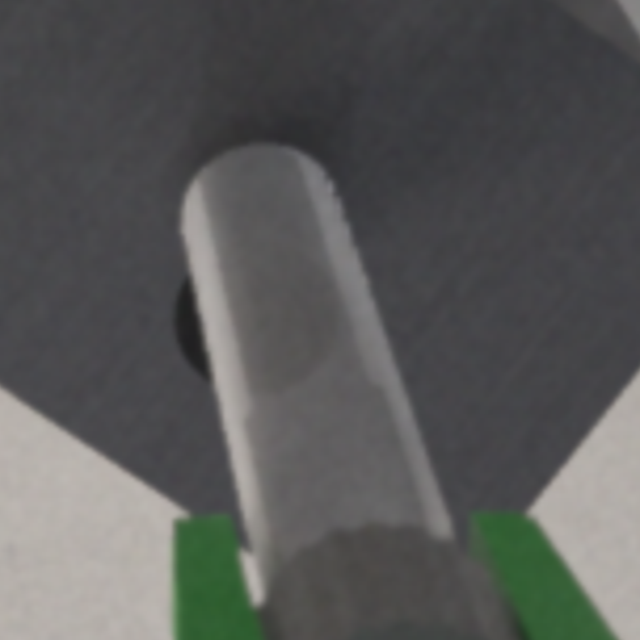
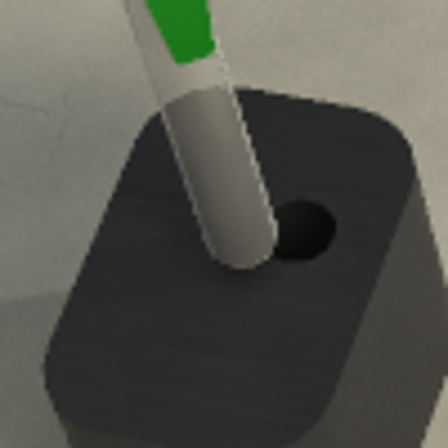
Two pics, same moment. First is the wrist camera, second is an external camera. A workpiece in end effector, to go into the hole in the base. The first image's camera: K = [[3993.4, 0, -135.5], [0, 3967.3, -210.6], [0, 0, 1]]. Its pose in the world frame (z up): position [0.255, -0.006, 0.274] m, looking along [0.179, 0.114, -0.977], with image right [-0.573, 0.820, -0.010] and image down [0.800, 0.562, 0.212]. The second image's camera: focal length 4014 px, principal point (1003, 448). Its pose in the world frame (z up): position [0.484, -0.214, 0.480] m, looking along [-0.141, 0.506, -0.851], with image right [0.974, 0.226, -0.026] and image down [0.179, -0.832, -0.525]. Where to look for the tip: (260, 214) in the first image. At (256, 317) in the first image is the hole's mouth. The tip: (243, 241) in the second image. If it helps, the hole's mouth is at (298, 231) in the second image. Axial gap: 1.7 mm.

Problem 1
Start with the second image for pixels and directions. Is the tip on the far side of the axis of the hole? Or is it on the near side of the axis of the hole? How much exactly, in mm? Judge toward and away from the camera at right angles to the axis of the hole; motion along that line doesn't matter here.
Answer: 0 mm
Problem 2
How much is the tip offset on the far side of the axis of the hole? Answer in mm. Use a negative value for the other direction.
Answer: 0
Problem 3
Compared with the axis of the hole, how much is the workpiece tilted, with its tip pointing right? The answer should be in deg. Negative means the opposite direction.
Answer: 0
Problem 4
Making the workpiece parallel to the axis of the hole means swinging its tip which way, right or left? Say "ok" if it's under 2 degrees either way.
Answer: ok
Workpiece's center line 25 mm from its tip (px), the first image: (300, 358)
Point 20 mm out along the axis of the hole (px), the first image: (287, 438)
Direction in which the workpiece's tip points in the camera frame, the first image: [0.01, -0.21, 0.98]
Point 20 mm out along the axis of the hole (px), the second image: (270, 143)
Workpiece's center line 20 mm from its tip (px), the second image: (214, 153)
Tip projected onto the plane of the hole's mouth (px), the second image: (245, 249)
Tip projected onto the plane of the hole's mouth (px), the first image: (257, 205)
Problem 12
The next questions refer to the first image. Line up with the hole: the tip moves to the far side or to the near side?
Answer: Far side
